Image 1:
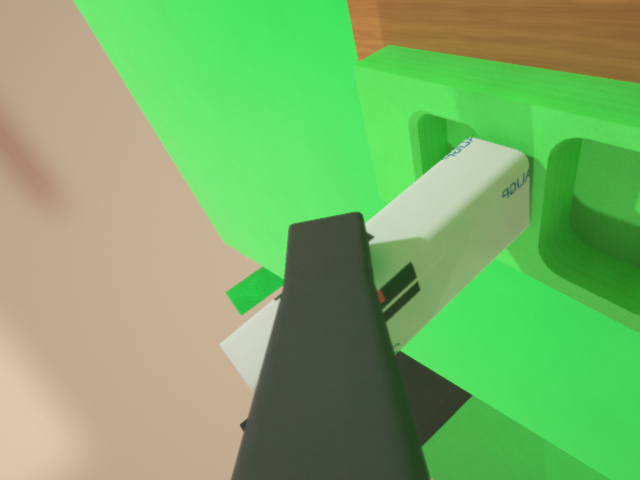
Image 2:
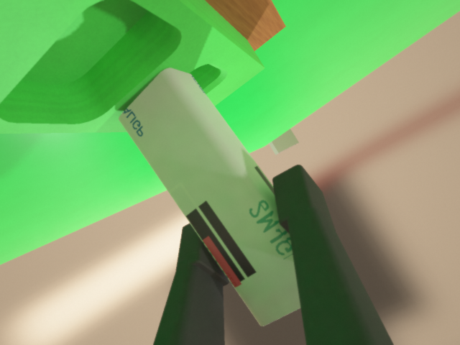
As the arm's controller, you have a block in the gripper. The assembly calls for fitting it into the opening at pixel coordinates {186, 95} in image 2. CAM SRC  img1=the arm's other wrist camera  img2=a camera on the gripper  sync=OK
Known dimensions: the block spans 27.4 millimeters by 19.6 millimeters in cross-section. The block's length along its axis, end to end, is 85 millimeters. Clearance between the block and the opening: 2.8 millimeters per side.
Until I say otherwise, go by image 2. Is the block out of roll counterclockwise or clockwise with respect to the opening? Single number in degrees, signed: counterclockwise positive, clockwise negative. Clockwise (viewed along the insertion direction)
2
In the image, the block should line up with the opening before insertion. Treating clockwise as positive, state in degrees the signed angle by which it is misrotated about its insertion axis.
-2°
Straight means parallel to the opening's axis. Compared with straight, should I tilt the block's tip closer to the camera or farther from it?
Closer to the camera.
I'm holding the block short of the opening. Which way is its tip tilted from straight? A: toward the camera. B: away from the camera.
B
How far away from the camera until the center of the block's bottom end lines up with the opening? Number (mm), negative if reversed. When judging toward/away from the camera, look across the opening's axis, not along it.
17.3
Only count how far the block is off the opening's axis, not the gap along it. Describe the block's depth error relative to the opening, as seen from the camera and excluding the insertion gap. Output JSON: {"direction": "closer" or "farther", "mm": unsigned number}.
{"direction": "closer", "mm": 17.3}
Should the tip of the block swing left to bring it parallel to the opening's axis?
No
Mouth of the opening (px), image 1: (445, 168)
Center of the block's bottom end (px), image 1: (497, 183)
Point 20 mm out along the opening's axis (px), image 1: (401, 200)
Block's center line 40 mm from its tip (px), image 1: (398, 272)
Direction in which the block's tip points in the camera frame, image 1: [0.75, -0.61, 0.26]
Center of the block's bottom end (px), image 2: (156, 97)
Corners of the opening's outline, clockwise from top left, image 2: (141, 116), (203, 64), (227, 75), (173, 118)
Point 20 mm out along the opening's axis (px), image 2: (210, 135)
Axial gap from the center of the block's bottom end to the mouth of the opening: 1.3 mm
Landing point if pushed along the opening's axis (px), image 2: (154, 94)
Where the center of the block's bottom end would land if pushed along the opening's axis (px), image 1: (500, 181)
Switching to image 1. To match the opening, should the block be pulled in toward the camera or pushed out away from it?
Pushed out
